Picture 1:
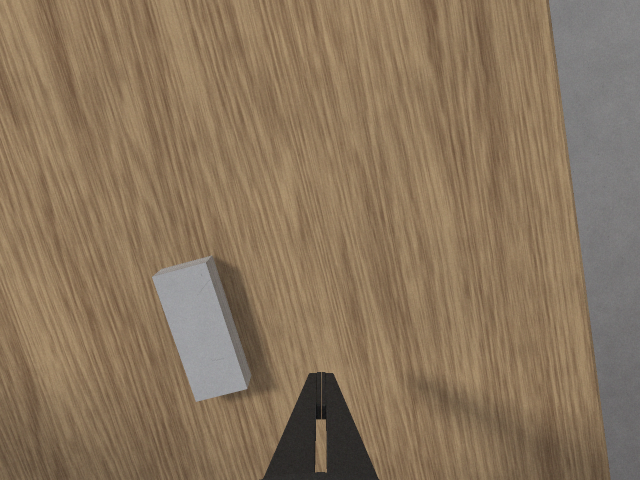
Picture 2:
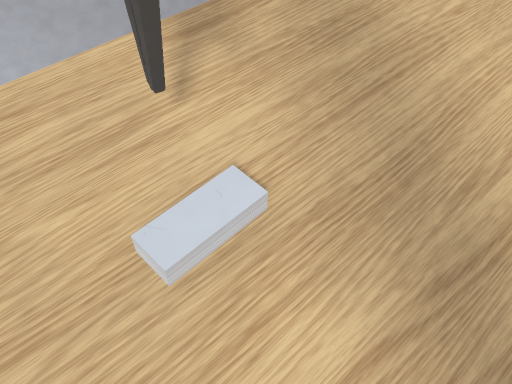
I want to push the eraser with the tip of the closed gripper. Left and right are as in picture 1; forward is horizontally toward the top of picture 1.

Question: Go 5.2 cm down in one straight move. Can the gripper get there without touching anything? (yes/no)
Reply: no
